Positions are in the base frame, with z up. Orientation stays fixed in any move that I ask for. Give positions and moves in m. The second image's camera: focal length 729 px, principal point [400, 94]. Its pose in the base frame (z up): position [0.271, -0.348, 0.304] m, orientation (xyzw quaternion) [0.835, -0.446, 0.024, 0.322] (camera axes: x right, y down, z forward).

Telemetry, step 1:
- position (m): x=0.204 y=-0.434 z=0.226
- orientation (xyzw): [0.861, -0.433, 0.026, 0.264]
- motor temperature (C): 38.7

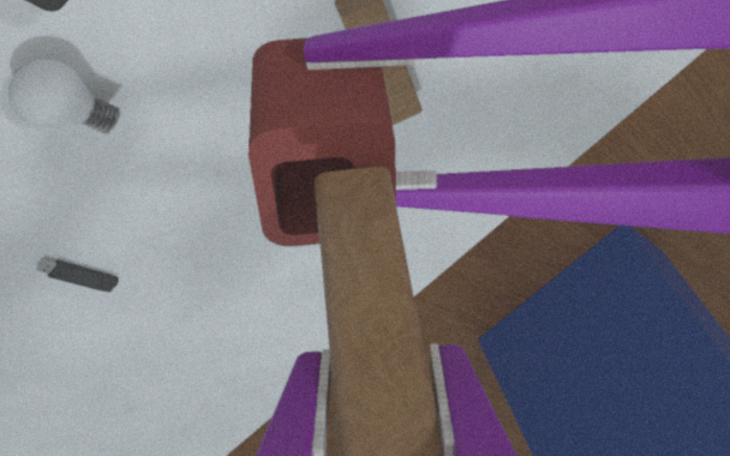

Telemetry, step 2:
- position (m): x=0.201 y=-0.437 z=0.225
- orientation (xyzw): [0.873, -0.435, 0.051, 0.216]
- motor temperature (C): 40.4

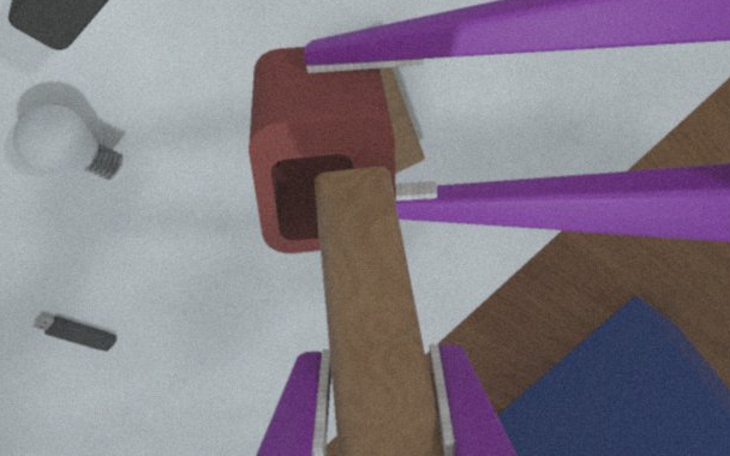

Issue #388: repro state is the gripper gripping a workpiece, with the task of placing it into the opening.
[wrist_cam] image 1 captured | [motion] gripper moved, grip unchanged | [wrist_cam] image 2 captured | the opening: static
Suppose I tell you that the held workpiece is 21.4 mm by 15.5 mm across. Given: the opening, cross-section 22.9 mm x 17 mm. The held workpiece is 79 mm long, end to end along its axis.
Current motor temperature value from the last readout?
40.4 C
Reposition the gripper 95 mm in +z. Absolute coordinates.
x=0.201 y=-0.437 z=0.320
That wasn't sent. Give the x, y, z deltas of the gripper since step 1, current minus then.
x=-0.003 y=-0.003 z=-0.001
